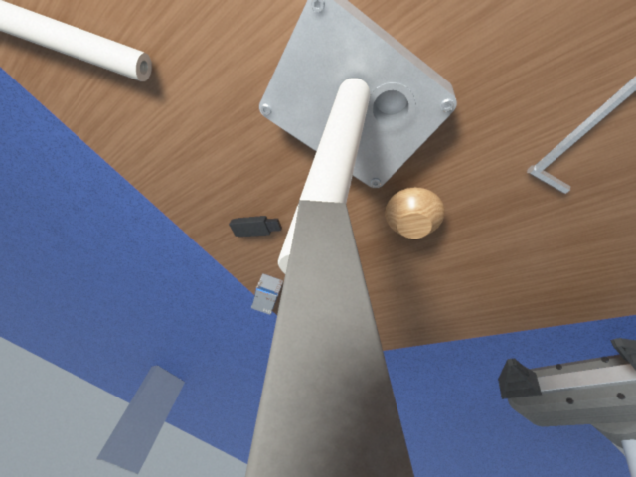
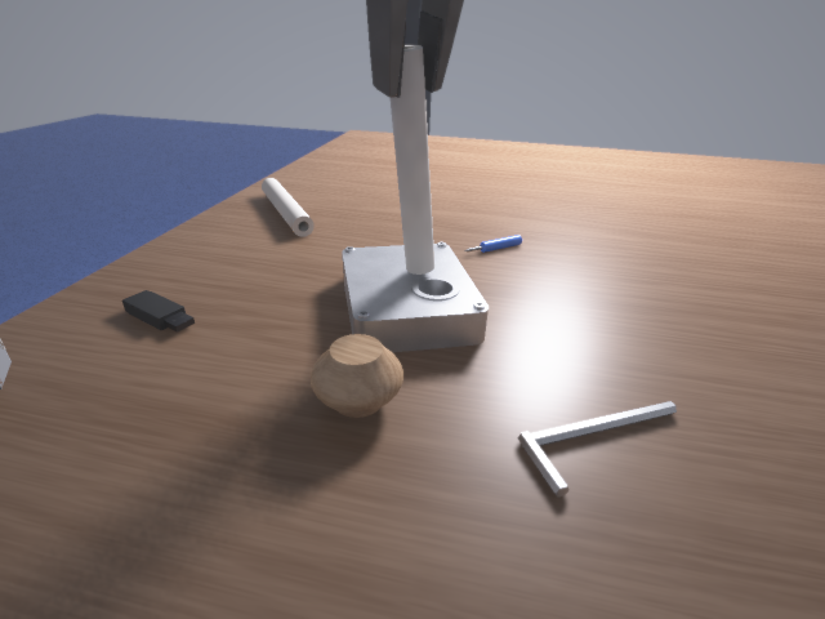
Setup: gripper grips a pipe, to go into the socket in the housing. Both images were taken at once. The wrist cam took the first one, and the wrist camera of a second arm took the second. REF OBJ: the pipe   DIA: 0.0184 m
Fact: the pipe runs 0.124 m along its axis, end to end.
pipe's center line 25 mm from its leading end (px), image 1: x=347, y=117
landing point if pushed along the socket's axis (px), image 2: x=420, y=271

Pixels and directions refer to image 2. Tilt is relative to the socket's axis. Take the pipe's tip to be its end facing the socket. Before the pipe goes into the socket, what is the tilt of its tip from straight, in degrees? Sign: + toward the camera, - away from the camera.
-5°

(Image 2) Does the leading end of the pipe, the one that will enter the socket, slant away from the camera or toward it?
away
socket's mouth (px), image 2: x=435, y=287

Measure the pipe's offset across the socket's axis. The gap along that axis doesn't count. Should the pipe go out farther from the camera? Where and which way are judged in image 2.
No

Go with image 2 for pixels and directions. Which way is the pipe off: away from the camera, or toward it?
away
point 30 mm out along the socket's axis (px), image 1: x=388, y=130
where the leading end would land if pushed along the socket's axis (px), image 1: x=354, y=92
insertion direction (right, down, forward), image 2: [-0.03, 0.86, 0.51]
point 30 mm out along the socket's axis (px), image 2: x=438, y=240
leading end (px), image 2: x=420, y=266

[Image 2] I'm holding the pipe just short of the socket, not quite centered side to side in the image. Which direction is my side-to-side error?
Leftward.

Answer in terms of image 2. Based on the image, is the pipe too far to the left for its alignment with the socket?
Yes
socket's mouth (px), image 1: x=390, y=108
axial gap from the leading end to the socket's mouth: 3 mm
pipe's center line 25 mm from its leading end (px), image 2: x=417, y=231

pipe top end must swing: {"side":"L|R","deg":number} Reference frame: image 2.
{"side":"R","deg":6}

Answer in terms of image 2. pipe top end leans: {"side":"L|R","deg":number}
{"side":"L","deg":6}
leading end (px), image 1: x=354, y=94
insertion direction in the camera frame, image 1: [0.20, -0.67, 0.71]
